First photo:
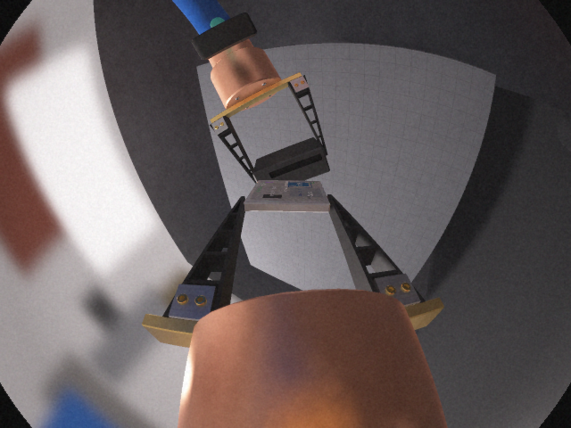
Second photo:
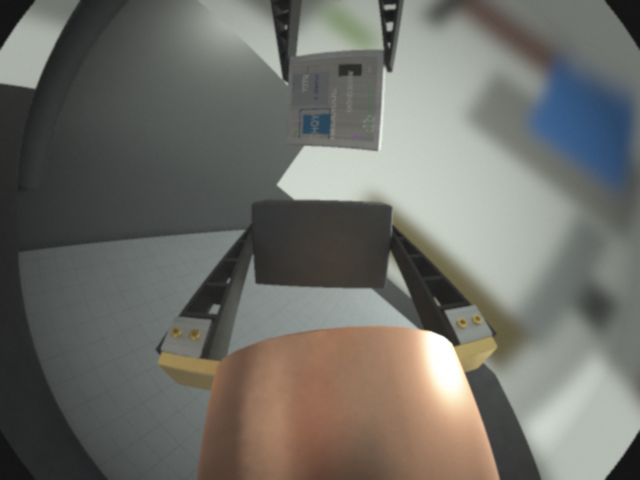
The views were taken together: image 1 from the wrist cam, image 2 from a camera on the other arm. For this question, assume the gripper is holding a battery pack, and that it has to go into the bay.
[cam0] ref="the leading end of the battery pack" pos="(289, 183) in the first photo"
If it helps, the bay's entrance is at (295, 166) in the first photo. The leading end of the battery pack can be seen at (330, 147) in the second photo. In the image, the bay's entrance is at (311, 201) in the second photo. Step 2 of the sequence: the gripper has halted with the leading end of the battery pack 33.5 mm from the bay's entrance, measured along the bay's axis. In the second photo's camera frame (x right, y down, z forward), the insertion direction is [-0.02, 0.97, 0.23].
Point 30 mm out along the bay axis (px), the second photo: (312, 152)

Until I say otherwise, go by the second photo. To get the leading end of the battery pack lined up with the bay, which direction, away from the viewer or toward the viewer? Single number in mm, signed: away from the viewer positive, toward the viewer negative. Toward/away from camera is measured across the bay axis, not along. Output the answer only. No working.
-1.5
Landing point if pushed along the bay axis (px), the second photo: (329, 201)

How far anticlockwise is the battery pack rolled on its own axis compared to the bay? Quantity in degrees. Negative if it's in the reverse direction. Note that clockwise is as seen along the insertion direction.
-21
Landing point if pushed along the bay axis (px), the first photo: (287, 170)
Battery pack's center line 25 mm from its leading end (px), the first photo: (288, 191)
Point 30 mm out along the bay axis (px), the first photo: (298, 176)
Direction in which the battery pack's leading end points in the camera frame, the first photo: [0.05, -0.41, 0.91]
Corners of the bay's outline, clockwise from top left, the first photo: (268, 173), (320, 153), (322, 159), (271, 178)
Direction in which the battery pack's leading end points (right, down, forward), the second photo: [-0.04, 0.91, 0.41]
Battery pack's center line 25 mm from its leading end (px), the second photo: (332, 107)

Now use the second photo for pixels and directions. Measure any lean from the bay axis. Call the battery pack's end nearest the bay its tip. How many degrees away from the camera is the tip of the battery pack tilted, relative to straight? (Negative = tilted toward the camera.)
11°

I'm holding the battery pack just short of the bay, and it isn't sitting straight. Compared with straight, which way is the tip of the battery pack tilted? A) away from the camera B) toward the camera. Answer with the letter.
A
